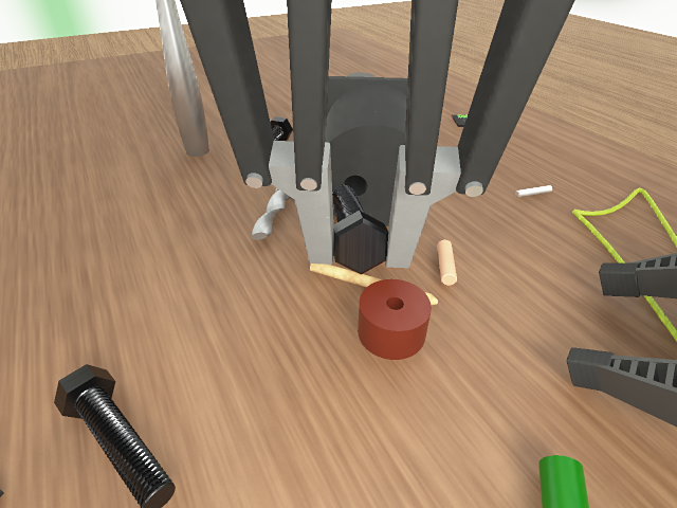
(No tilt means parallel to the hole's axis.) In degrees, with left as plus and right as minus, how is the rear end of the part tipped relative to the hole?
-8°

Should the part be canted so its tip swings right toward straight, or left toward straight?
Right

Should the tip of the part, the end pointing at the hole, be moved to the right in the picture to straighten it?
Yes

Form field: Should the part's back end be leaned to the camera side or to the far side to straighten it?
The back end should be leaned 16° to the far side.

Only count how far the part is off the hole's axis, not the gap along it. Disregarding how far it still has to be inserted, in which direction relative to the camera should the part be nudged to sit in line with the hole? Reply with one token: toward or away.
away

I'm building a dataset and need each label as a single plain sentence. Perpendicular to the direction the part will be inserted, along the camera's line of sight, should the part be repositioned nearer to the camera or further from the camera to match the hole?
It should be repositioned further from the camera.

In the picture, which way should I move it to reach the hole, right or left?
right

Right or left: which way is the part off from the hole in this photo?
It's off to the left.

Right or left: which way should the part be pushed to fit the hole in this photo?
It should be pushed to the right.
